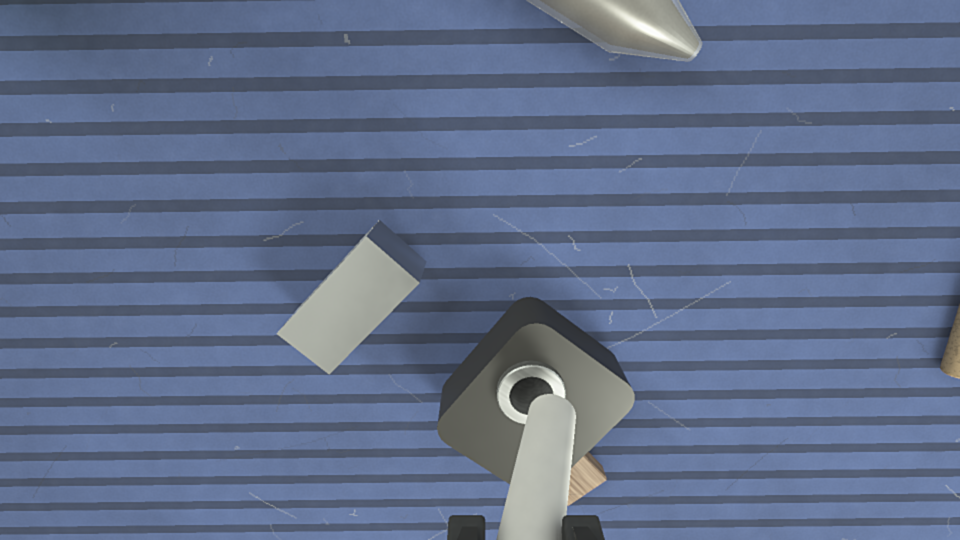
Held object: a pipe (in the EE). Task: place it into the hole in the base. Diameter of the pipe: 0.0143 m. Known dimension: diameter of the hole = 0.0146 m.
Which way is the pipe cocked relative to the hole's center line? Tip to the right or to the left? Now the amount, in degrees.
right, 13°
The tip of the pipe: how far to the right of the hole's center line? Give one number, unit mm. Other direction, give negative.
5.3
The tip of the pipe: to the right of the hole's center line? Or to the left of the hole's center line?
right
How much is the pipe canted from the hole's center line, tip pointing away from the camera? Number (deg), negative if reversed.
3
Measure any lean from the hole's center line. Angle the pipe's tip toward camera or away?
toward
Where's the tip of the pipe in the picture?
(552, 414)
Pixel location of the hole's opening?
(531, 396)
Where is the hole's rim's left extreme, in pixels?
(509, 400)
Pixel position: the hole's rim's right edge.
(553, 392)
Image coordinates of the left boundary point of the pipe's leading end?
(529, 415)
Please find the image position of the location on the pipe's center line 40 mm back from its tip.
(535, 512)
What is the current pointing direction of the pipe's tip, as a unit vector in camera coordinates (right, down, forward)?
[0.23, -0.31, 0.92]
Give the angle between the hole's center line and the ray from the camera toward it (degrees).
33°
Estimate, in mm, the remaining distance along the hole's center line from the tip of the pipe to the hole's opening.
10.3 mm
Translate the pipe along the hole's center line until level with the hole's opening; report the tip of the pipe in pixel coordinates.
(547, 395)
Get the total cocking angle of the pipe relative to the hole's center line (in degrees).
13°
